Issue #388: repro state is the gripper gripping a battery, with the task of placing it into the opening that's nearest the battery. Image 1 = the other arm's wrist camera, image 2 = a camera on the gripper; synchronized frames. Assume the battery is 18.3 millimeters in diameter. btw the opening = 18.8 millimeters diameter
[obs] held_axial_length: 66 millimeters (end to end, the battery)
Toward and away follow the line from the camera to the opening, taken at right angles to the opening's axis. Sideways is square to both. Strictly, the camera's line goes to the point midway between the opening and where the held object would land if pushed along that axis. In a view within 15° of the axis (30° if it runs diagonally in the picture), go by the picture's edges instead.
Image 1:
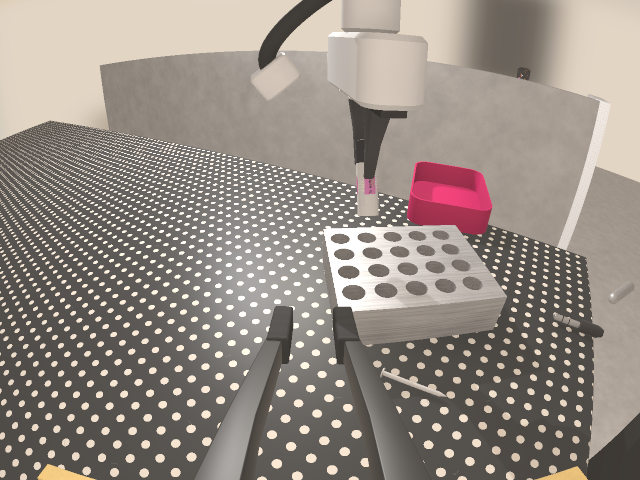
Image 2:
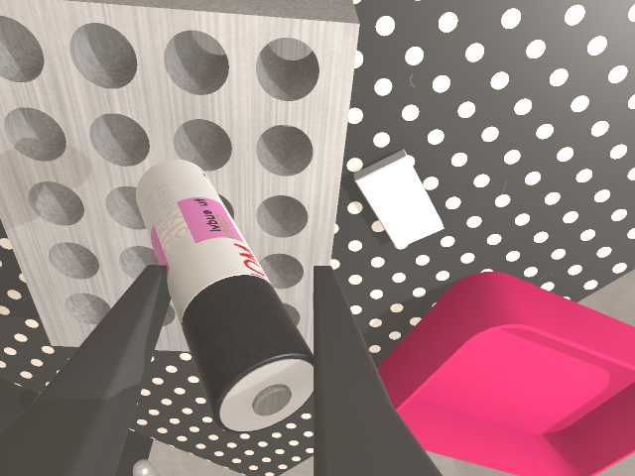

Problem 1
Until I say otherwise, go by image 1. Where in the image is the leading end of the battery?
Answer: (368, 215)
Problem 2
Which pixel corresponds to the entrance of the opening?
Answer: (372, 252)
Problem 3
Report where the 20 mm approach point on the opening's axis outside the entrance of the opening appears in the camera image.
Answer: (374, 234)
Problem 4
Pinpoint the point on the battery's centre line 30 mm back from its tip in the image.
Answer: (367, 180)
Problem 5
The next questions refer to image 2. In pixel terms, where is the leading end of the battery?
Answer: (173, 191)
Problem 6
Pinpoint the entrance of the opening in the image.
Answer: (203, 146)
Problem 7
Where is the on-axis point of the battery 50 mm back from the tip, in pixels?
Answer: (239, 330)
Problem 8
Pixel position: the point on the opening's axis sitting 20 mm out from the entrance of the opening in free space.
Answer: (190, 177)
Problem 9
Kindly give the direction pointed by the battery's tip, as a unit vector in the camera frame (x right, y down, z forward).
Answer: [-0.44, -0.57, 0.69]
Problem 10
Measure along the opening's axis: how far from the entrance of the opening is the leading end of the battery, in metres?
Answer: 0.039 m
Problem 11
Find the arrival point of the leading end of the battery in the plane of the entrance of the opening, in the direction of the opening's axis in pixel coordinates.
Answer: (201, 124)
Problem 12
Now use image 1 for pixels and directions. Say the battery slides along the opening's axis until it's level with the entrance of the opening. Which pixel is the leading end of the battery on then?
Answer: (364, 253)
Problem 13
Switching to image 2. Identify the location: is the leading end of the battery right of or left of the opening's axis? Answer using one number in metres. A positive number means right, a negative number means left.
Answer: -0.003
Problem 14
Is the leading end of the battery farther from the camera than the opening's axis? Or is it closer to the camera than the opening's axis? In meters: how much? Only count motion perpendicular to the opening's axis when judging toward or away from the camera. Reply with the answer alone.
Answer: closer, 0.007 m
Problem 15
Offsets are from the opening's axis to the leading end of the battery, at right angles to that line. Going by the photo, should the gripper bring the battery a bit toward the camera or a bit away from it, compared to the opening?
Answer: A bit away from the camera, 7 mm.
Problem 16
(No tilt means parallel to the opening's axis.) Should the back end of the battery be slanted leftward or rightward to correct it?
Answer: It should be slanted leftward.
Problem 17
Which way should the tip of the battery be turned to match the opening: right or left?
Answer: Right
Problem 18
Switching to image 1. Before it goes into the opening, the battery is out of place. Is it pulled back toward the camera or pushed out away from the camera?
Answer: Pulled back
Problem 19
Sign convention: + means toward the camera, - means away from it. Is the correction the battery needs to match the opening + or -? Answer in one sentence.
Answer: The correction is -.
